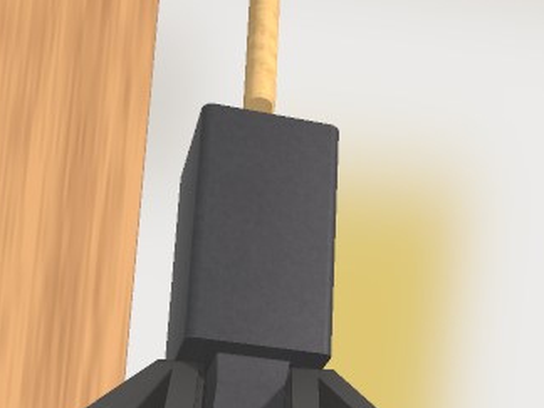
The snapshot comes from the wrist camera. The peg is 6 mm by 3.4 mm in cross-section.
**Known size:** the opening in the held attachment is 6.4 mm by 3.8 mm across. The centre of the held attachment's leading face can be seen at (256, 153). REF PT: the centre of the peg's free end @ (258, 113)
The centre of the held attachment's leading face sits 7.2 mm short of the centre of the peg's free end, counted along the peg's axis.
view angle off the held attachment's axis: 60°
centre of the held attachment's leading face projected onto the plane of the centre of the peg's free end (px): (259, 101)
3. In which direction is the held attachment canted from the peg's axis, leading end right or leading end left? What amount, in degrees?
1° right
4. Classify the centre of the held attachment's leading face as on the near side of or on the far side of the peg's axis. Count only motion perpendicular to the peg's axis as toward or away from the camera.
near side
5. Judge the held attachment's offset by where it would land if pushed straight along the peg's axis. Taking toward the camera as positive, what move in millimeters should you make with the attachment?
-2.0 mm
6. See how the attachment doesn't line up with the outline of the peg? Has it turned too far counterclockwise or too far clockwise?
clockwise
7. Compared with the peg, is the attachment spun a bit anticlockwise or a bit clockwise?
clockwise
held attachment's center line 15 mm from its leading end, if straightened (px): (250, 273)
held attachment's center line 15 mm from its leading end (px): (248, 282)
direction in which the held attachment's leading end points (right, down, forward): [0.03, -0.95, 0.33]
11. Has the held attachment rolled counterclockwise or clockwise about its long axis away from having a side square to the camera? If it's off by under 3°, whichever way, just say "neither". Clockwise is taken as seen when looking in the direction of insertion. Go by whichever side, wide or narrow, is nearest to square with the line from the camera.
clockwise
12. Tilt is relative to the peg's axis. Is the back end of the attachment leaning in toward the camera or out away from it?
away
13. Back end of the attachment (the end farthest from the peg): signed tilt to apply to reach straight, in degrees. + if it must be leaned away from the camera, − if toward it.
-8°
